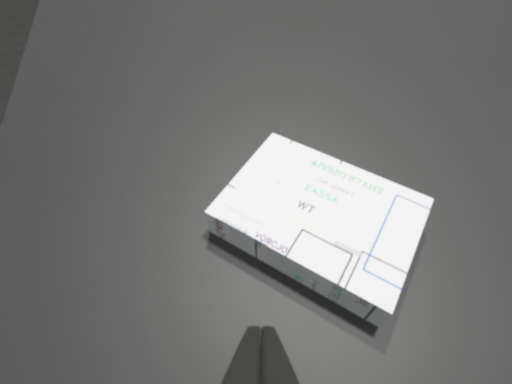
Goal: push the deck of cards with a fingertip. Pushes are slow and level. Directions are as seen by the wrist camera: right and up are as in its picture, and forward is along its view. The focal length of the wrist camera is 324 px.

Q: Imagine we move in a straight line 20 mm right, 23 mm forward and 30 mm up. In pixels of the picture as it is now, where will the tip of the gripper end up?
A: [304, 240]

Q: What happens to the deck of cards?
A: It slides along with almost no turn.
